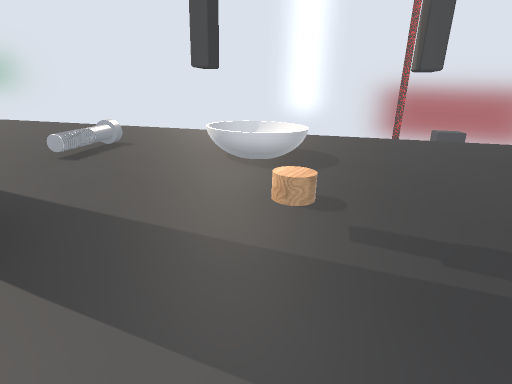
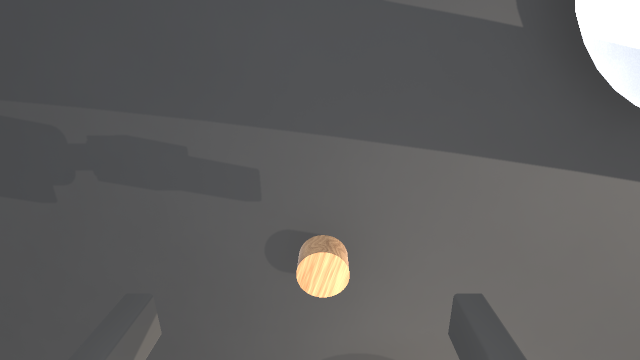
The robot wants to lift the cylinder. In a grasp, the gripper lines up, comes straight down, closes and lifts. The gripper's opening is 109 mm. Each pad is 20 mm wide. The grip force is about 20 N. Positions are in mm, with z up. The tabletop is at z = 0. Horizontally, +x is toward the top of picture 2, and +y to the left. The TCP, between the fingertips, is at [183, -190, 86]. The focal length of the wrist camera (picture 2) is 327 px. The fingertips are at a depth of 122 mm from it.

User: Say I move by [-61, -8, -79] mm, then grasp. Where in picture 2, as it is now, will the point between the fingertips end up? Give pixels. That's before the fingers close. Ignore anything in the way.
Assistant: [324, 301]

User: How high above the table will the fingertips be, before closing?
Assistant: 7 mm

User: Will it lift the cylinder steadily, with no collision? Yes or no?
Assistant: No
